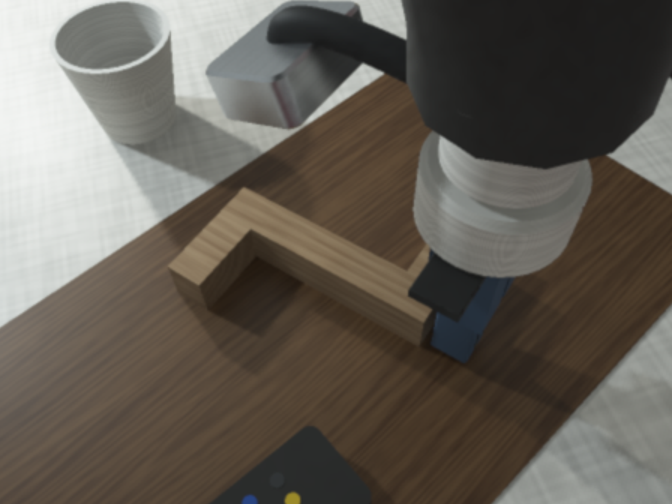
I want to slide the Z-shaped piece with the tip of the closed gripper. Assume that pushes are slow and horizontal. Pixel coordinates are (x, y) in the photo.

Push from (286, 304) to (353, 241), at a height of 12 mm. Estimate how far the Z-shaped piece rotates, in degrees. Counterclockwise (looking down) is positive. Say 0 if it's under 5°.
0
